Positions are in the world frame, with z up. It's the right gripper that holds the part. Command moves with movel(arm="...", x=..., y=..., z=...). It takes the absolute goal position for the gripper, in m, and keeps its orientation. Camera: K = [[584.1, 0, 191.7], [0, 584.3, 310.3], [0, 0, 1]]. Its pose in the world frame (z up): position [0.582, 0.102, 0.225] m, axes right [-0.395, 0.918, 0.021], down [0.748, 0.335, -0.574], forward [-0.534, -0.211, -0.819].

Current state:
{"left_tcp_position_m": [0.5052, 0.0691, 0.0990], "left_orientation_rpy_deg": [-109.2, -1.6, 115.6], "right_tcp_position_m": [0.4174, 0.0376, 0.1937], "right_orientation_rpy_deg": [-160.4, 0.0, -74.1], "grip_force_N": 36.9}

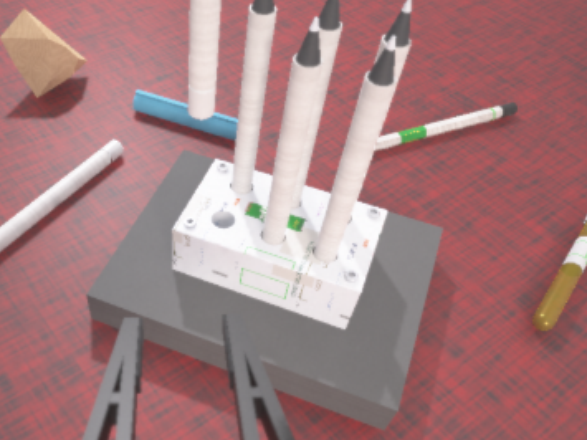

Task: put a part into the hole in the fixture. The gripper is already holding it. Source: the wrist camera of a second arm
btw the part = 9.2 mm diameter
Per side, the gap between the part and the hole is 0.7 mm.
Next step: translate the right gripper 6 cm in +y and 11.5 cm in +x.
movel(arm="right", x=0.5324, y=0.0976, z=0.1937)
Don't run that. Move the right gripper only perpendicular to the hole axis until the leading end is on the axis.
movel(arm="right", x=0.4124, y=0.0476, z=0.1937)
